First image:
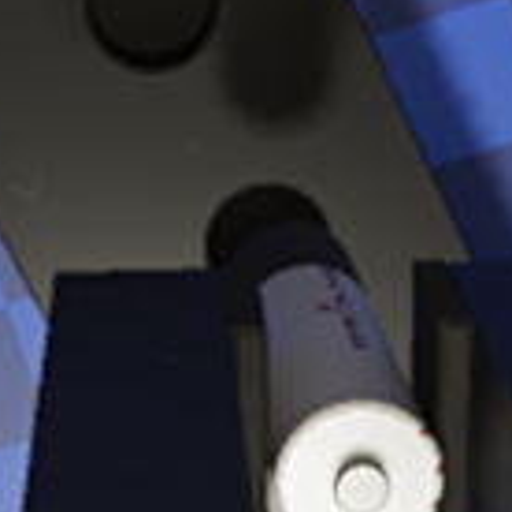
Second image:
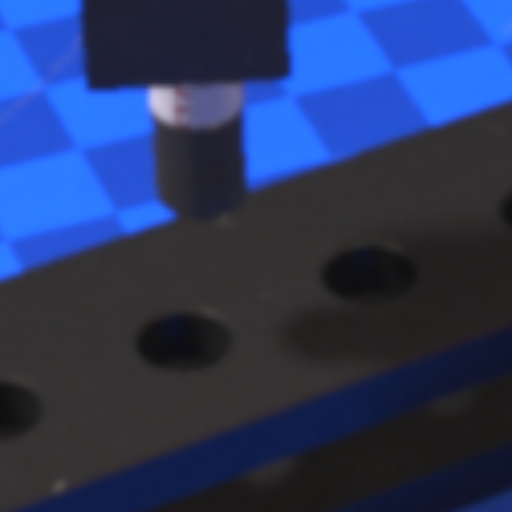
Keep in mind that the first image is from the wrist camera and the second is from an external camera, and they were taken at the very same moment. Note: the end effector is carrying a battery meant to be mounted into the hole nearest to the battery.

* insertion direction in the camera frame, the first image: [-0.08, -0.28, 0.96]
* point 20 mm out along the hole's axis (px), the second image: (176, 202)
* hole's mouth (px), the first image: (268, 245)
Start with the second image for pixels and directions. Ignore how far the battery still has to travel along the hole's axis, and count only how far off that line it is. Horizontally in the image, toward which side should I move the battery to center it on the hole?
The left.
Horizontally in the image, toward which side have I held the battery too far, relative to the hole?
The right.
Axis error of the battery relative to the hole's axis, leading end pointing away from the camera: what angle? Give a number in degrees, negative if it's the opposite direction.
1
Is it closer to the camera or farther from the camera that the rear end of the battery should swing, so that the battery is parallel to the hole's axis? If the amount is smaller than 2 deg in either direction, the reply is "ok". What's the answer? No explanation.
ok
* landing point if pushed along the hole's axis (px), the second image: (210, 339)
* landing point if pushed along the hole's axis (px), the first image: (273, 214)
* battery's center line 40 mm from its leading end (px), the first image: (351, 459)
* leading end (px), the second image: (202, 193)
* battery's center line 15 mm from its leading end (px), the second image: (196, 88)
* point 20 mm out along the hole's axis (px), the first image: (284, 311)
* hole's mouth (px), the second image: (184, 338)
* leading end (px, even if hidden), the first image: (291, 281)
